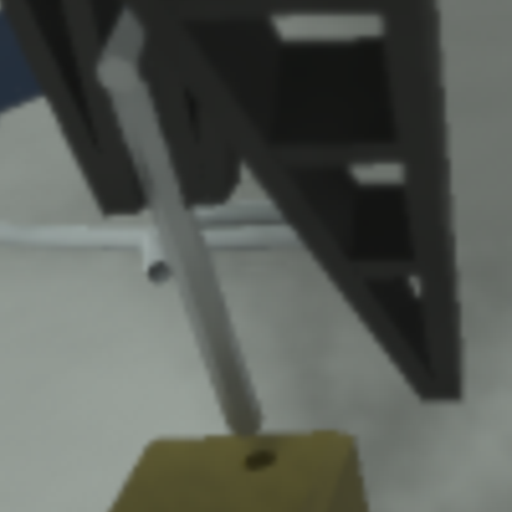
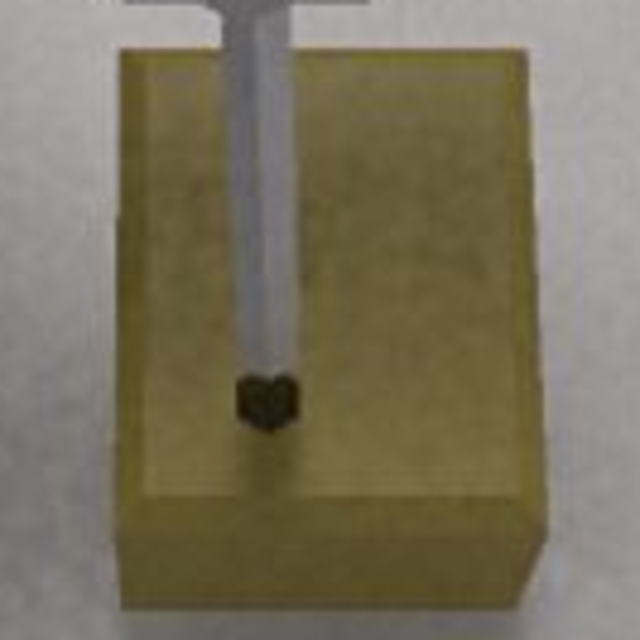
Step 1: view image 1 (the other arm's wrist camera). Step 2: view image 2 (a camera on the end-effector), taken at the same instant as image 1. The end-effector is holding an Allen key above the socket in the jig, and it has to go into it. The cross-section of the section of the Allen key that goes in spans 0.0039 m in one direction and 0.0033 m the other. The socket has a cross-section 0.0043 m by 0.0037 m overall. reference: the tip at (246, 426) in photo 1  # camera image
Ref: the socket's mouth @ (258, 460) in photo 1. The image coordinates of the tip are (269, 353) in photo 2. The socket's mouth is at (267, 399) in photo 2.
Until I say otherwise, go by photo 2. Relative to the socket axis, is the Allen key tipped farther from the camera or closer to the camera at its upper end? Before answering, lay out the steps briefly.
If it were straight, the Allen key would be seen about 18° from end-on
It's seen about 36° from end-on
Its upper end leans 36 - 18 = 18° farther from the camera, so its tip points closer to the camera
Answer: farther
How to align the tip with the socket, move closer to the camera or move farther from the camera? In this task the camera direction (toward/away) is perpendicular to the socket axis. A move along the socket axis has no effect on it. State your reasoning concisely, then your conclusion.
Photo 2: tip at (269, 353), socket at (267, 399)
Photo 1: tip at (246, 426), socket at (258, 460)
Let g be the gap along the axis, d the offset away from photo 2's camera, and s the offset to the right in photo 2
s ≈ -0.1 mm
In photo 2 it looks 2.5 mm out along the axis: 0.3 g + 0.96 d = 2.5
In photo 1 it looks 3.7 mm out along the axis: 0.87 g - 0.44 d + 0.22 s = 3.7
Solving: g = 4.8 mm, d = 1.1 mm
Answer: closer
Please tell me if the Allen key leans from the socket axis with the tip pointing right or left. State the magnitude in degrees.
right, 4°
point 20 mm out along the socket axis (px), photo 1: (219, 290)
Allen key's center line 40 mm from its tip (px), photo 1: (142, 119)
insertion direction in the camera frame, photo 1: [0.11, 0.83, 0.54]
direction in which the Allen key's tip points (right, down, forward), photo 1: [0.09, 0.62, 0.78]
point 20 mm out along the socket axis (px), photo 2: (276, 282)
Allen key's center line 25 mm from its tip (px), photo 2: (257, 48)
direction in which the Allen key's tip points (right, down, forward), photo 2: [0.04, 0.64, 0.77]
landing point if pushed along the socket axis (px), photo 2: (267, 380)
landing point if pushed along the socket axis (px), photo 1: (256, 466)
